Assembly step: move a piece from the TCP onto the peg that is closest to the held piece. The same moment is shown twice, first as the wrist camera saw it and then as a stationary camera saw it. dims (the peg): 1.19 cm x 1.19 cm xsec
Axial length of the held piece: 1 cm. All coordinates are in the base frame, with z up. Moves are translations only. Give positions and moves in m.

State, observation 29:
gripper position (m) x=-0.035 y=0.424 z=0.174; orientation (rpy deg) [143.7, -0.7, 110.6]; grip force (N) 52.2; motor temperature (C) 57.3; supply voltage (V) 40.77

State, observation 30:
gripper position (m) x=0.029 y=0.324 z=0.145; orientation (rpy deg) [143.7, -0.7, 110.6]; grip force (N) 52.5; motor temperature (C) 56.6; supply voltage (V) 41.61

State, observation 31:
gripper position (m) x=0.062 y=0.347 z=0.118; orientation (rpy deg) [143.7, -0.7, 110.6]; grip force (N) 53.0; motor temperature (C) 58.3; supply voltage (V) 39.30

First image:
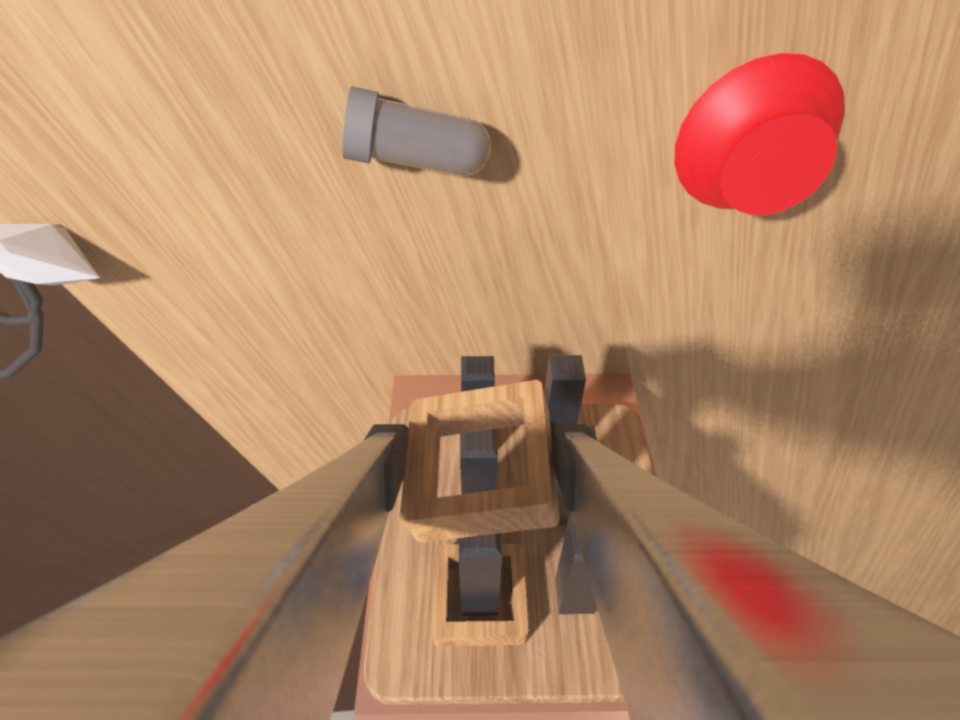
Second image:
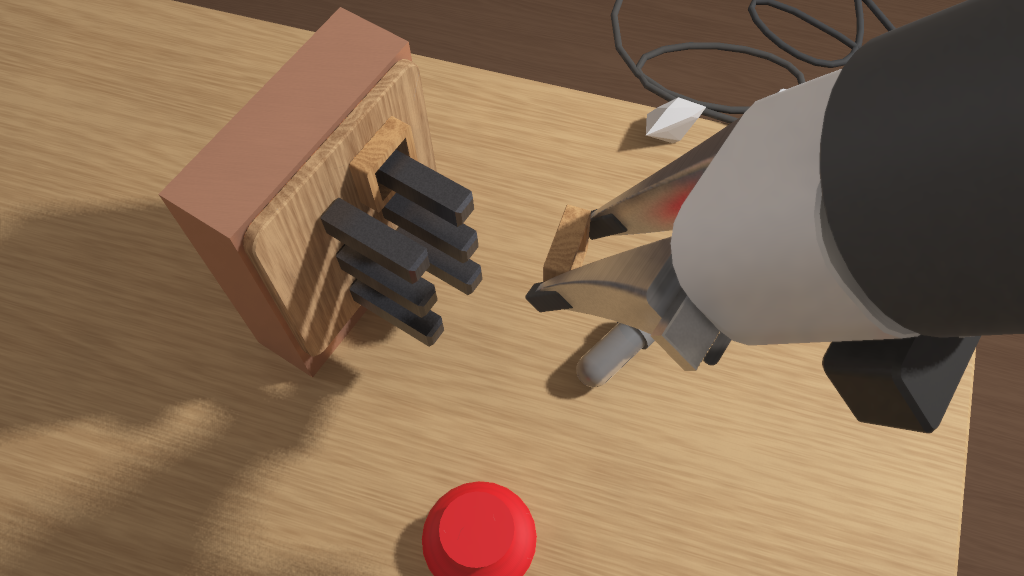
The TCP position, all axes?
x=0.062 y=0.347 z=0.118

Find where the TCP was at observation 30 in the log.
x=0.029 y=0.324 z=0.145
